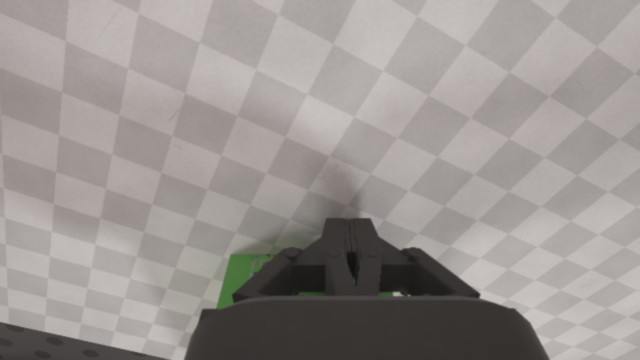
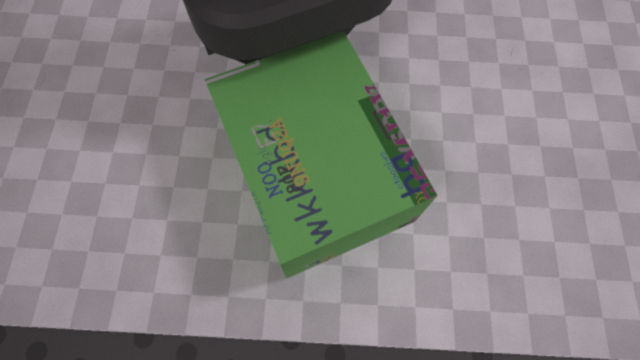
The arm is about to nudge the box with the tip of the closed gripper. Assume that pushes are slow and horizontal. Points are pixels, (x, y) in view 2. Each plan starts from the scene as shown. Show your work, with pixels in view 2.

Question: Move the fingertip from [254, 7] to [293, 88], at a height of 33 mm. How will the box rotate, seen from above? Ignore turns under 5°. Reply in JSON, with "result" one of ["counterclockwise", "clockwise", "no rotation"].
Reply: Center of mass: [315, 153]
Looking along the push, its line passes 2 mm left of the center of mass.
That leaves almost no lever to turn it.
Answer: {"result": "no rotation"}

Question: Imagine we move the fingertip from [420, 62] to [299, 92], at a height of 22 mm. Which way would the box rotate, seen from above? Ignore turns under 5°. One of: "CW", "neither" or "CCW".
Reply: Center of mass: [315, 153]
Looking along the push, its line passes 36 mm right of the center of mass.
Pushing on the right turns it counterclockwise.
Answer: CCW
